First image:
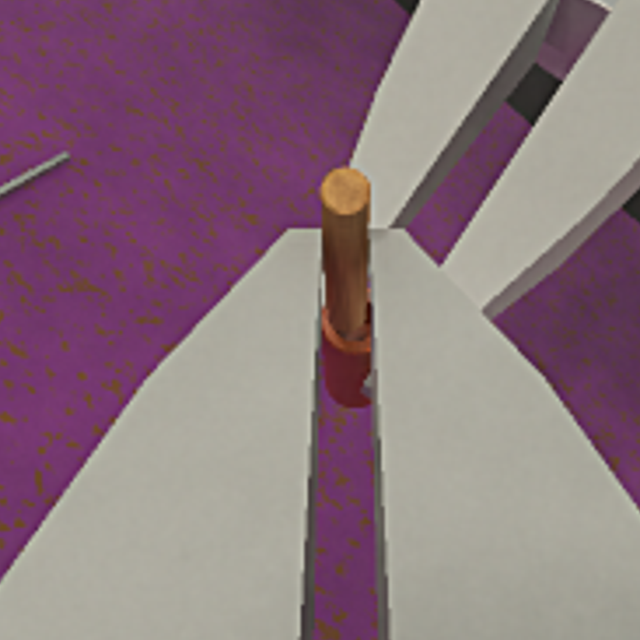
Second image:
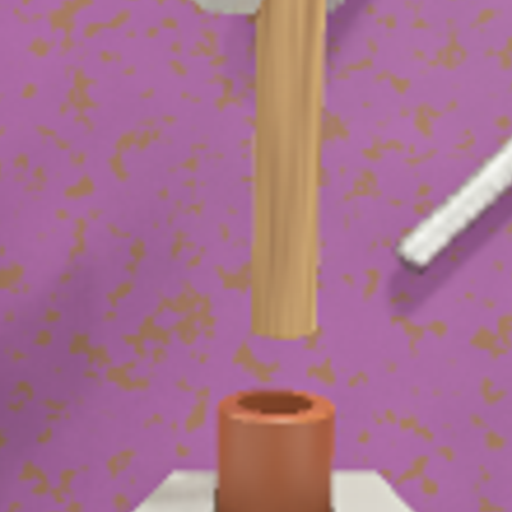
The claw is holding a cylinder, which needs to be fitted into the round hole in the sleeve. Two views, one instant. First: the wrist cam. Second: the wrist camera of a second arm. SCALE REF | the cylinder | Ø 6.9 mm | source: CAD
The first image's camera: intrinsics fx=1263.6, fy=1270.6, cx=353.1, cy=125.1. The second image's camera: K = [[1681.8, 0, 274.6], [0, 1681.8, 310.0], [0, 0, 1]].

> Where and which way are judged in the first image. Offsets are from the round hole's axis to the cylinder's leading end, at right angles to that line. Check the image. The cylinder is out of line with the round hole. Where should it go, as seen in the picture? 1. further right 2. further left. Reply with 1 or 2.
1

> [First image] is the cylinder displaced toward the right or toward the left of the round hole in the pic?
toward the left

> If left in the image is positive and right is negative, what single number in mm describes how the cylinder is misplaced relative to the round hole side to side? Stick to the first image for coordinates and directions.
+1.5 mm

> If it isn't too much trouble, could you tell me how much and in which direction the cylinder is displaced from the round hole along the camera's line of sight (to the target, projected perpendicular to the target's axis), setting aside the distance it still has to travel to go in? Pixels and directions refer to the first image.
1.3 mm toward the camera

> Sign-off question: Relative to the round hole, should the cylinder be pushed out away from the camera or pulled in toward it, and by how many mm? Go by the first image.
Out away from the camera, 1.3 mm

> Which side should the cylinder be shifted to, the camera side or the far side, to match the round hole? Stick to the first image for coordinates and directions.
The far side, 1.3 mm.
